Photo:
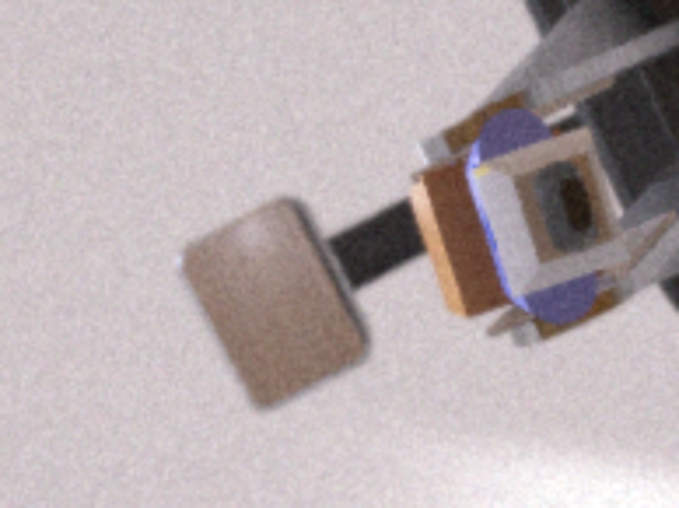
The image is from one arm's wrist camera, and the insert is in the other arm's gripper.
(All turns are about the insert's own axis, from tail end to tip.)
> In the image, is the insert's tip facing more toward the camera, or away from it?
toward
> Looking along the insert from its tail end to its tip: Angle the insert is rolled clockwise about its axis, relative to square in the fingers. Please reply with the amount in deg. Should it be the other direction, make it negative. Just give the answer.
-8
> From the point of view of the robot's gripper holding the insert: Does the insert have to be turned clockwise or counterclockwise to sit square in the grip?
clockwise
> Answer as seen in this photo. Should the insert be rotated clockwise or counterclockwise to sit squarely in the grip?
counterclockwise
